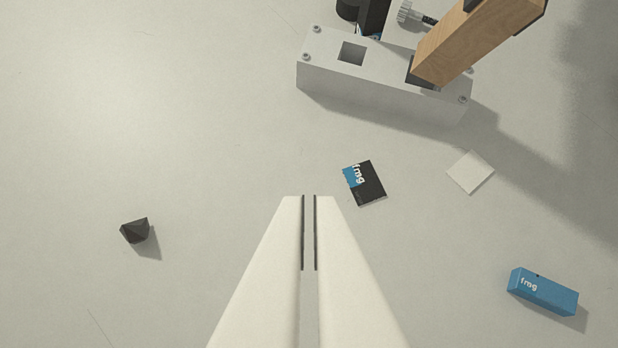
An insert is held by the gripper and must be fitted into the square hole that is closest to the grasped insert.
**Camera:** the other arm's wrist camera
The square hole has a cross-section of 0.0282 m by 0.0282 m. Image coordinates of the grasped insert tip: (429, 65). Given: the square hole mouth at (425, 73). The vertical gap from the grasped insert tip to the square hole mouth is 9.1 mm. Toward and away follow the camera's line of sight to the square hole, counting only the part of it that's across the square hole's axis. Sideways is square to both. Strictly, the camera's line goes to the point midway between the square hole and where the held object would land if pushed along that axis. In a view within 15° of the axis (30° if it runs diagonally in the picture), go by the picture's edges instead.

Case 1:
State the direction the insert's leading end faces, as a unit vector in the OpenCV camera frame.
[-0.26, 0.22, 0.94]
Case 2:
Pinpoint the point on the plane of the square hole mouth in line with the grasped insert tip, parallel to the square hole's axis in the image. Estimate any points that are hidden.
(425, 73)
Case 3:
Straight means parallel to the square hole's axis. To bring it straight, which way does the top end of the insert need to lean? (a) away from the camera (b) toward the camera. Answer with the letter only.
a
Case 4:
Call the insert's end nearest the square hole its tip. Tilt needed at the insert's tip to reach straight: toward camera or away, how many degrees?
Toward, 3°
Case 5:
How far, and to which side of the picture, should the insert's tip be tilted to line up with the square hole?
16° to the right
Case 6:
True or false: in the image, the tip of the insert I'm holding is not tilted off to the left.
False
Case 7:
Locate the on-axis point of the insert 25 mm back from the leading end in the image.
(448, 49)
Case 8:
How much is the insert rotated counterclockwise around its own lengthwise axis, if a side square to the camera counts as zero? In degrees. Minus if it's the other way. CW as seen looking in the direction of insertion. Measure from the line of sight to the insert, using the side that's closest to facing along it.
28
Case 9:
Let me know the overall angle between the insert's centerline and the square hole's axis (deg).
16
